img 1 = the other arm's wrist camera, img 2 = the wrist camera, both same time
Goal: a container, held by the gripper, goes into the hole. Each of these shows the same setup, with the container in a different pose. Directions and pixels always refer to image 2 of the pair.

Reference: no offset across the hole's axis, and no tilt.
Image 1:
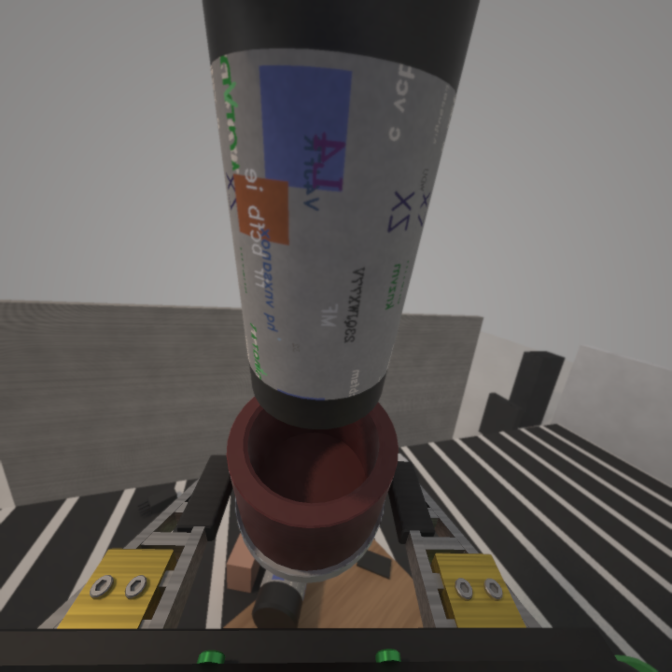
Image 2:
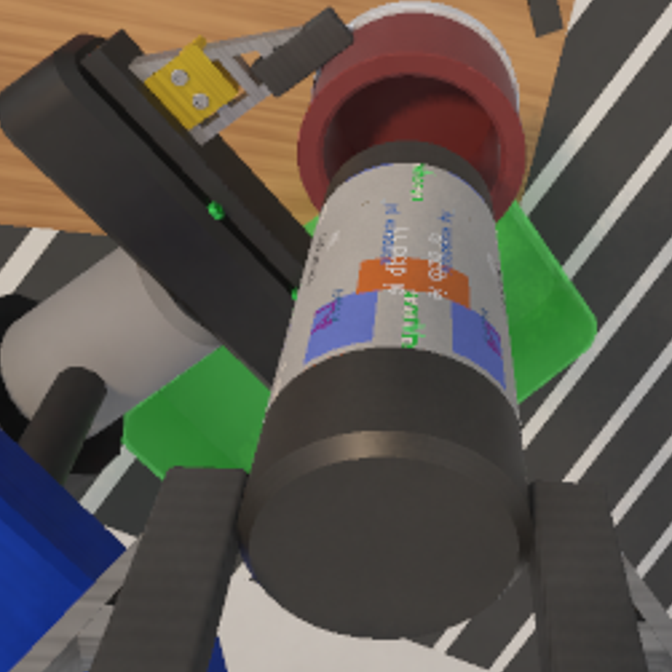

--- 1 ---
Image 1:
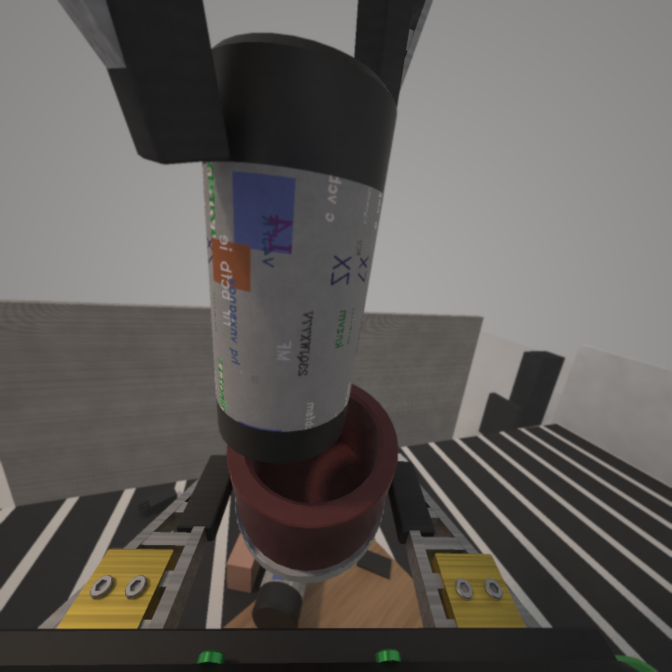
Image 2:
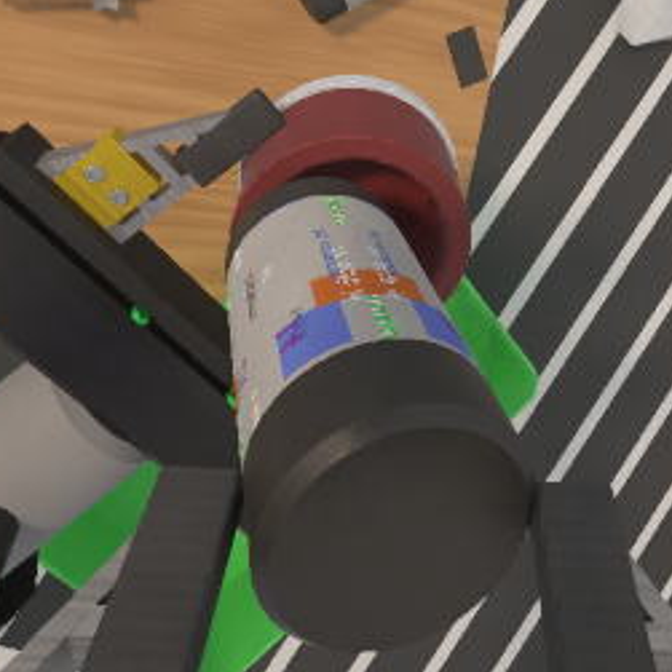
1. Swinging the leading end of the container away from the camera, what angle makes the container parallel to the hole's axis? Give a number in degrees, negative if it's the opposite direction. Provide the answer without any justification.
-5
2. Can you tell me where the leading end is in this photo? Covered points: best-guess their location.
(313, 253)

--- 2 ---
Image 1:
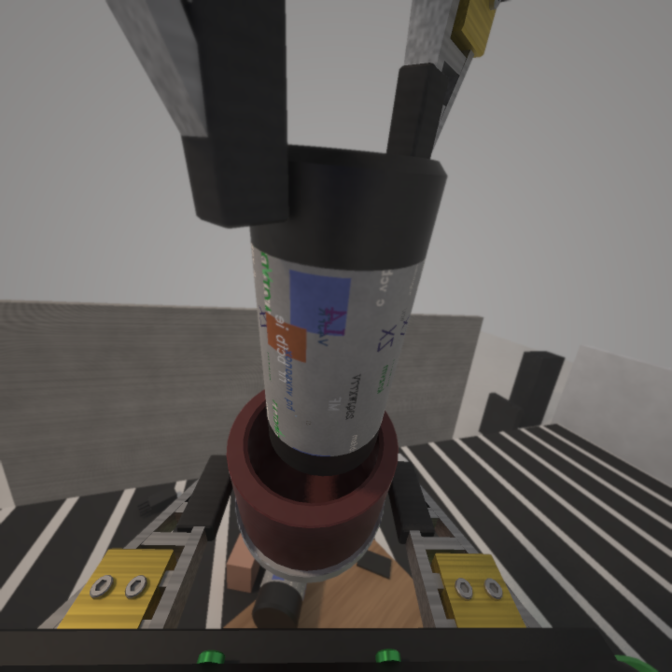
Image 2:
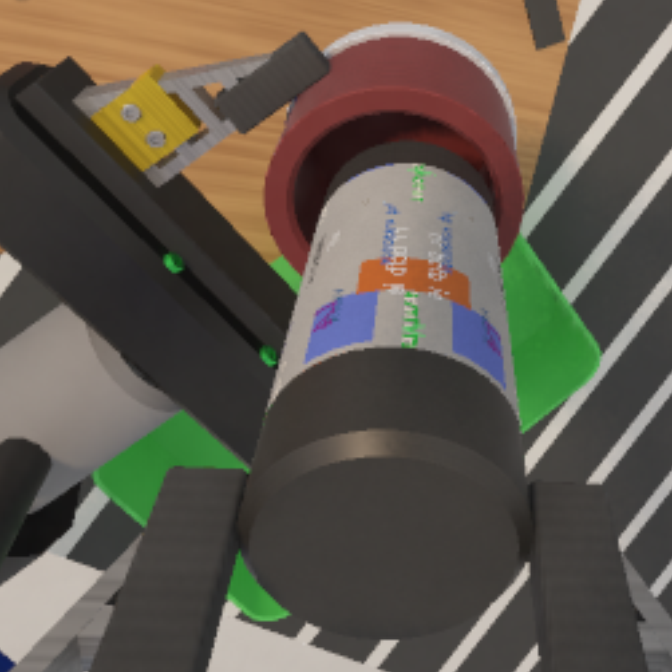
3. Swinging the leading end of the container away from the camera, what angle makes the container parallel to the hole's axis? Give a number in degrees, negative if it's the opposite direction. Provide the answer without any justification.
0
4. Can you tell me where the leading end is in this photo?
(409, 212)

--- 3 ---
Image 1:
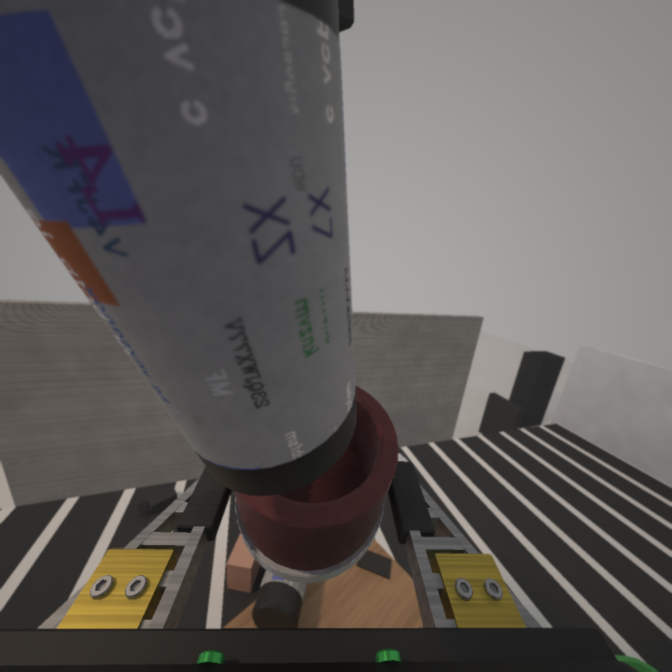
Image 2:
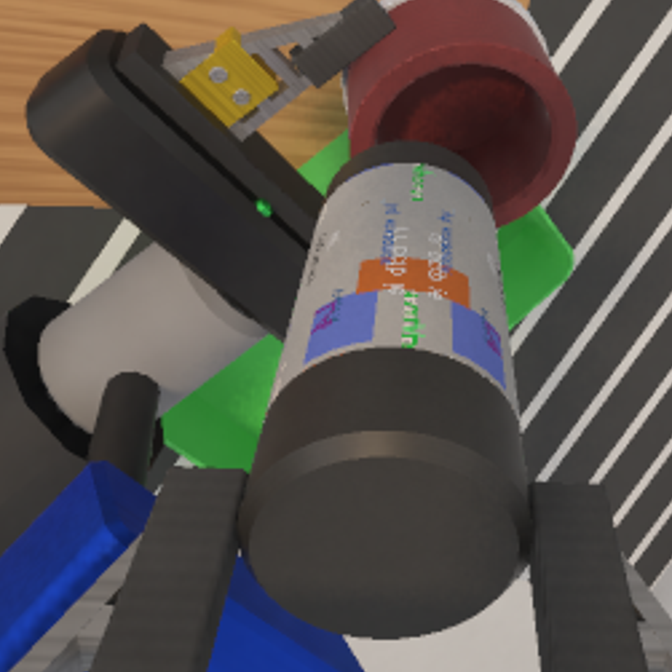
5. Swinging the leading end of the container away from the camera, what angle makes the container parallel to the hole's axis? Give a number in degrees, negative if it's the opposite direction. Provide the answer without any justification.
-7
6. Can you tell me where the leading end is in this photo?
(408, 211)
